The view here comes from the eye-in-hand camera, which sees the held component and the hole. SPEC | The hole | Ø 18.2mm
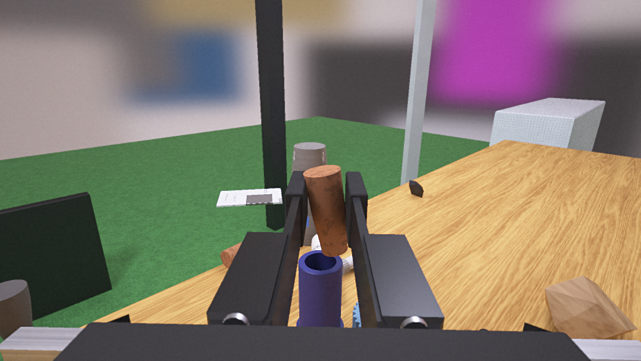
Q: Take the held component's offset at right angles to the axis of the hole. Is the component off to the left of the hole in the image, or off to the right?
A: It's off to the right.
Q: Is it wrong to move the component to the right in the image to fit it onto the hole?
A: Yes
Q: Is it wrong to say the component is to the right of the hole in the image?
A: No
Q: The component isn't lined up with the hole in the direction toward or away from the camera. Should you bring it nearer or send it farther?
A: Farther
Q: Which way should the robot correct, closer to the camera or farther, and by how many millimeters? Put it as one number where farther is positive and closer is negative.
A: +7.9 mm
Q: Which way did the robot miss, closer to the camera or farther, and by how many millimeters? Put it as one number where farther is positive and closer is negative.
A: -7.9 mm
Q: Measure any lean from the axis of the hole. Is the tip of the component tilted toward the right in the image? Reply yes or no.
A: yes
